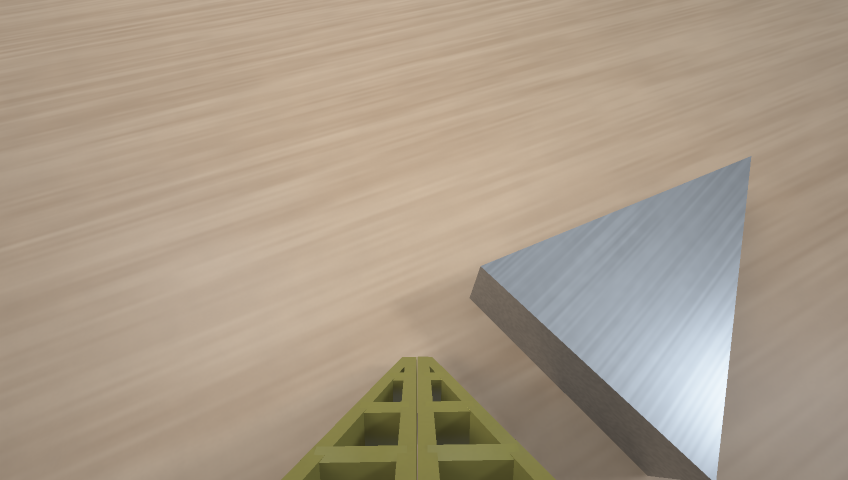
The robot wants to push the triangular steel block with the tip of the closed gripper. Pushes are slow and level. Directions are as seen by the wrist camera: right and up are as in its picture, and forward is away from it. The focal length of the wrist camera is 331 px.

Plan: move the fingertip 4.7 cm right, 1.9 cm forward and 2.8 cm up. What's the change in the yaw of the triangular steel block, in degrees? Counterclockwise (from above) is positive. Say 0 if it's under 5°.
-20
